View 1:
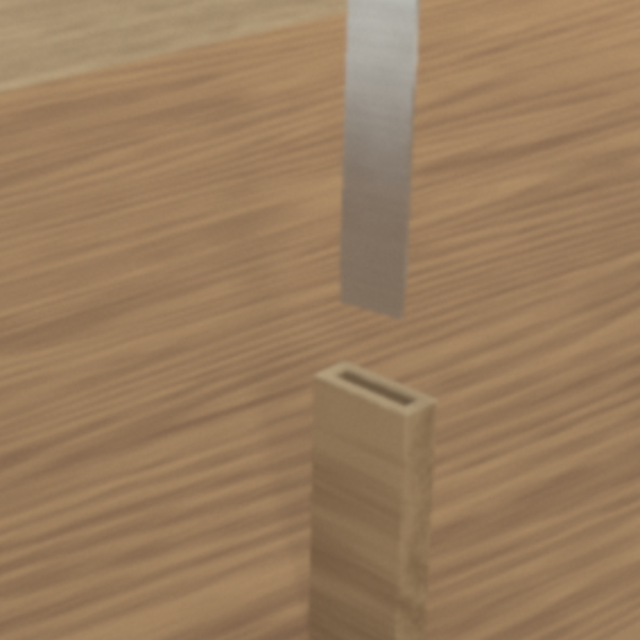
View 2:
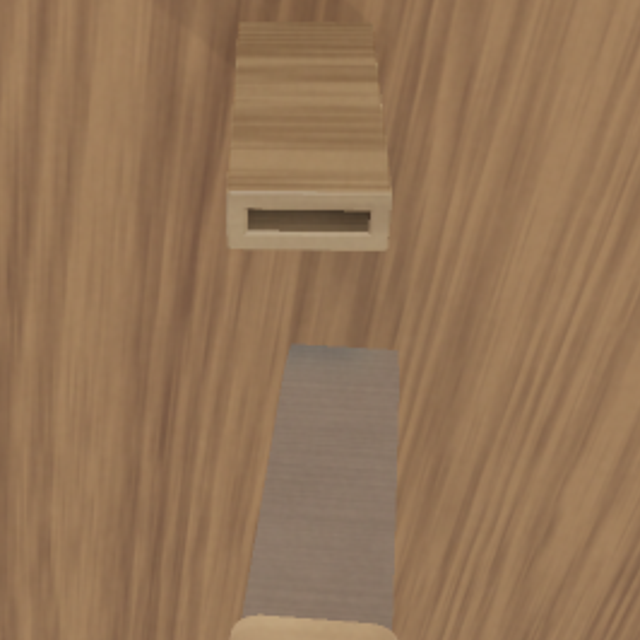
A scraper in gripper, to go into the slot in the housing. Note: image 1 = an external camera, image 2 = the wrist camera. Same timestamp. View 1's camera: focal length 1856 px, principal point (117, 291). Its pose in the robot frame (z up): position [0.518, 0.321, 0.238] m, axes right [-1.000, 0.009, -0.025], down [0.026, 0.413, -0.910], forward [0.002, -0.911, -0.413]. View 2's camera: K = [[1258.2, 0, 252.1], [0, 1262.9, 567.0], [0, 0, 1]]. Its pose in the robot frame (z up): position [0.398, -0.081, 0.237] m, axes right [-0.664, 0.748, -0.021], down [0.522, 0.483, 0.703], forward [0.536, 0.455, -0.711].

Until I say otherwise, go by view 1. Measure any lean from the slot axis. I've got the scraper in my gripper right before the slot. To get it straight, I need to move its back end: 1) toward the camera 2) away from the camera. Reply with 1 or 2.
1
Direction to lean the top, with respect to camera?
Toward the camera.
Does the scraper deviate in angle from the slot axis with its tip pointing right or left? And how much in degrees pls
0 degrees
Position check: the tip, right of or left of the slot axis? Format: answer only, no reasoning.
Left
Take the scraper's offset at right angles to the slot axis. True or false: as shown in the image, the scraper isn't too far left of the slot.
False
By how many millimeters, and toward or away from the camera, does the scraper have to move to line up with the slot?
9.5 mm away from the camera.
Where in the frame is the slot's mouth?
(374, 386)
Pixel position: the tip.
(371, 310)
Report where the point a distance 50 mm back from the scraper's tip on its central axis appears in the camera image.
(381, 53)
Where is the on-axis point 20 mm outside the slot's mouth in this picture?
(378, 296)
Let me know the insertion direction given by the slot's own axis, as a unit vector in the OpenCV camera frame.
[0.02, 0.91, 0.41]
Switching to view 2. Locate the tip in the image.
(344, 348)
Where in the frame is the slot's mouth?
(308, 222)
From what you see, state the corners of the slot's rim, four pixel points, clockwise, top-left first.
(247, 211), (370, 212), (369, 234), (247, 232)
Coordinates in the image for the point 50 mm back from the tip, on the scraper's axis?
(322, 563)
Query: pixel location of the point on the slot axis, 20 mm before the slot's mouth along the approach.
(309, 295)
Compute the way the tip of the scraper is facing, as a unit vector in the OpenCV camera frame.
[0.10, -0.62, 0.78]
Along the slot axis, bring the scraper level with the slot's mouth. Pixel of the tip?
(340, 269)
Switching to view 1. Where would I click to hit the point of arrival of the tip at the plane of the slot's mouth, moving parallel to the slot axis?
(368, 408)
